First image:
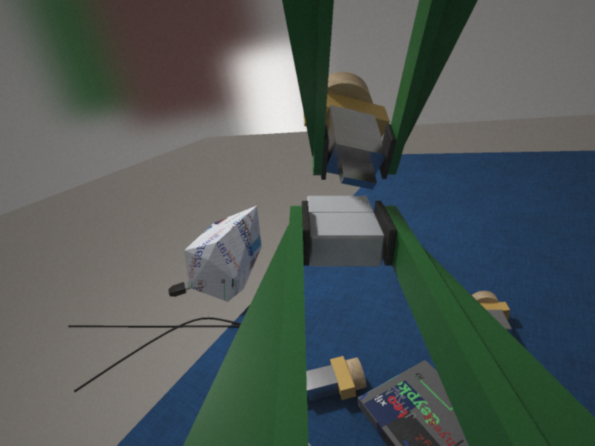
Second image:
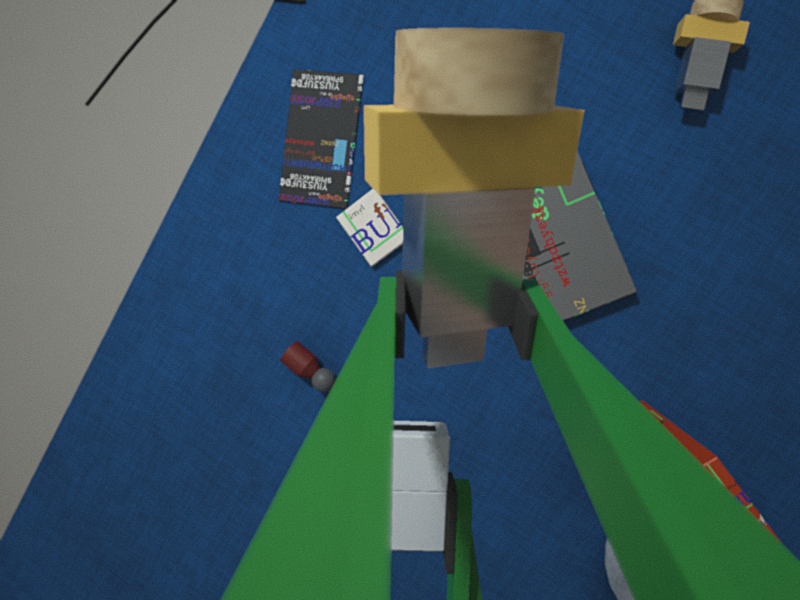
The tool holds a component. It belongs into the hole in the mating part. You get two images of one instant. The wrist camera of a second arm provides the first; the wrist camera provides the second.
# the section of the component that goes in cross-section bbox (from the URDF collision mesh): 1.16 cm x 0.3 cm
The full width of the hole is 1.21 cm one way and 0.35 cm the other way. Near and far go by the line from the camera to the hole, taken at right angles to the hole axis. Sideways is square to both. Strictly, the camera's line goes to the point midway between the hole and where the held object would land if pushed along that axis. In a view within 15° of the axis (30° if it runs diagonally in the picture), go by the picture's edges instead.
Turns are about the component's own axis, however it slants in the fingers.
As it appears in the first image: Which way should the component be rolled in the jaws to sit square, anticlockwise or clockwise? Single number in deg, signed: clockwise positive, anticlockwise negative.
-15

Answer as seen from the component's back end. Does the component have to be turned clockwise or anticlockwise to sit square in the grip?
clockwise
